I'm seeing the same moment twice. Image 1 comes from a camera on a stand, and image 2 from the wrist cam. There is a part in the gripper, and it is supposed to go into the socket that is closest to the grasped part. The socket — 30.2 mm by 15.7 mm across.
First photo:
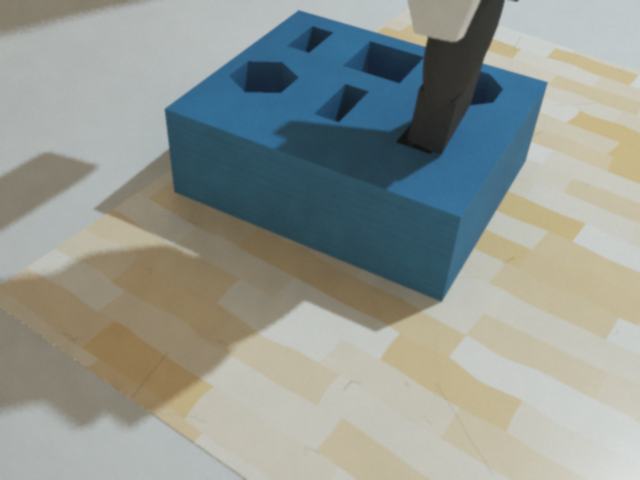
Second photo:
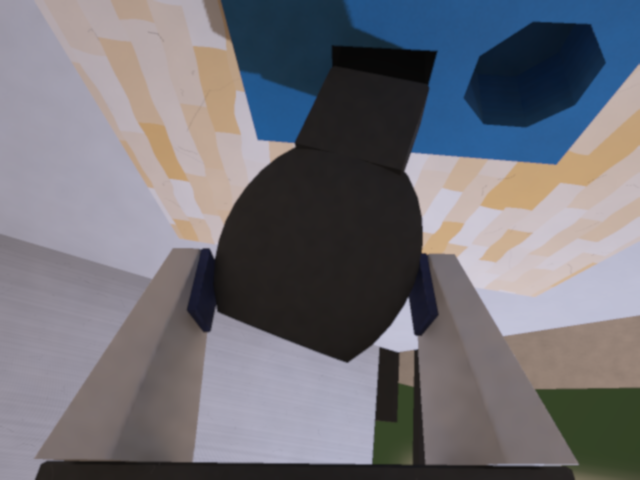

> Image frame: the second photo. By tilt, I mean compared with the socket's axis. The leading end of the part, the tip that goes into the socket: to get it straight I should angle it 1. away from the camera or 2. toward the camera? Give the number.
1
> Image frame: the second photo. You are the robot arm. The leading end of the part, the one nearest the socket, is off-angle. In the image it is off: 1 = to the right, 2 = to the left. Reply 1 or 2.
1
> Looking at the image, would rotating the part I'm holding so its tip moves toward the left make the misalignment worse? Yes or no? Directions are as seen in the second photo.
No
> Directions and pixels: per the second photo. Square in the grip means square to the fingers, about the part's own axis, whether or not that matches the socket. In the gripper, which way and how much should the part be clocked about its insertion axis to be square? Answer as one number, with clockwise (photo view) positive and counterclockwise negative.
7°
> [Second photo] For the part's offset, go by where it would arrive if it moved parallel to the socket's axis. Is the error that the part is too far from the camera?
Yes
